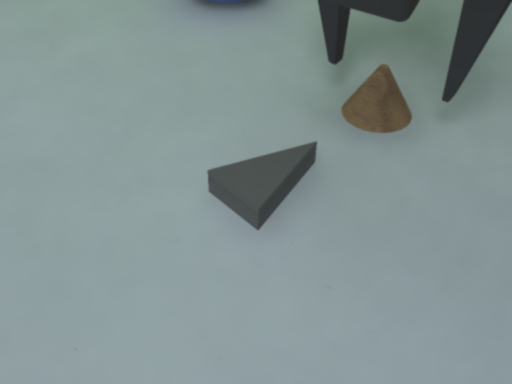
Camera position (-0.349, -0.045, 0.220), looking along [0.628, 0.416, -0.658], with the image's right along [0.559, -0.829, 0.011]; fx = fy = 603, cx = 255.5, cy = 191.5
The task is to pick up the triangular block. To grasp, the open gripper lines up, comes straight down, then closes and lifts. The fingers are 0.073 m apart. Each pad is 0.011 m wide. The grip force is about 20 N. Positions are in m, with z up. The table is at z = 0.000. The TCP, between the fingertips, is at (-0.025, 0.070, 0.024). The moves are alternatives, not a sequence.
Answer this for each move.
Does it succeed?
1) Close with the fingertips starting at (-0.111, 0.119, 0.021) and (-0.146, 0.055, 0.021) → No.
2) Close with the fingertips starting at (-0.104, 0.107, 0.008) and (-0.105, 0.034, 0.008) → Yes.
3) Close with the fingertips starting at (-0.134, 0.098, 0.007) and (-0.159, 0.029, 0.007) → No.
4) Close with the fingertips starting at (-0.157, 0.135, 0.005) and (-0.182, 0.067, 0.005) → No.
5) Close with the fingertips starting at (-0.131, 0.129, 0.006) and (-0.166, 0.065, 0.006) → Yes.
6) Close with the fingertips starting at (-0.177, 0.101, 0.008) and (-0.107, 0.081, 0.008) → No.
